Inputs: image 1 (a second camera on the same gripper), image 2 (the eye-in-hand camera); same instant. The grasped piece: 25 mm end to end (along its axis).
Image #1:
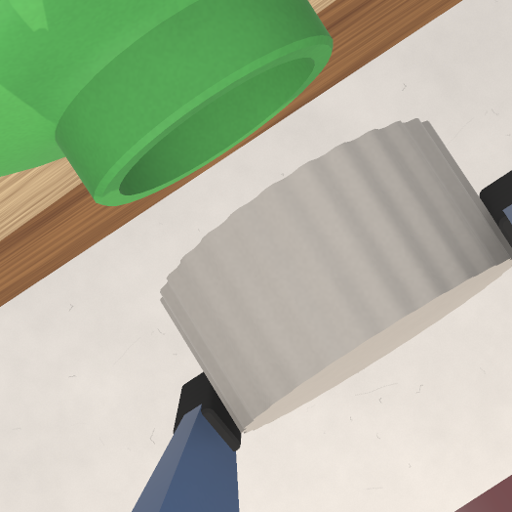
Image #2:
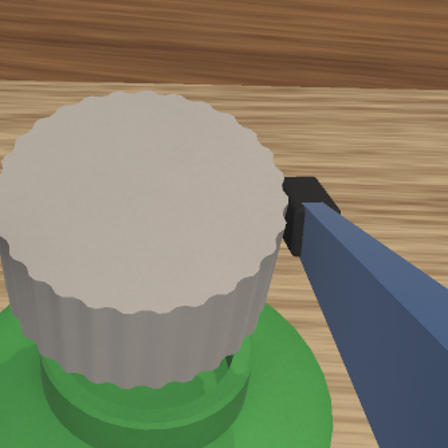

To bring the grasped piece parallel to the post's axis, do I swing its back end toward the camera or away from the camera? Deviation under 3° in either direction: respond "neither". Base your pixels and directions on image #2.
away
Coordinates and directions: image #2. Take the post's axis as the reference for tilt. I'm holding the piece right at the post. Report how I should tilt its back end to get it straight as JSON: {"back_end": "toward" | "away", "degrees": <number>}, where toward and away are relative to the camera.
{"back_end": "away", "degrees": 8.8}
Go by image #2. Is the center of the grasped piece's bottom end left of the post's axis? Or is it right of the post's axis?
left
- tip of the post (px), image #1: (217,129)
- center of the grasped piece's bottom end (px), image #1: (296,219)
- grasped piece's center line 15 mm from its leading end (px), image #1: (344,295)
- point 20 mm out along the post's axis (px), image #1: (283,231)
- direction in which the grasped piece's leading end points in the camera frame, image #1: [-0.53, -0.84, 0.10]
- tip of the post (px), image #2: (145,337)
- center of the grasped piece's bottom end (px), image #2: (135,273)
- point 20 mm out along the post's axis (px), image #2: (149,273)
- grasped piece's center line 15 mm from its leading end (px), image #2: (136,227)
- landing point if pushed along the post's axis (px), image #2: (132,336)
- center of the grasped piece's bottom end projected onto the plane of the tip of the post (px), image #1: (231,119)
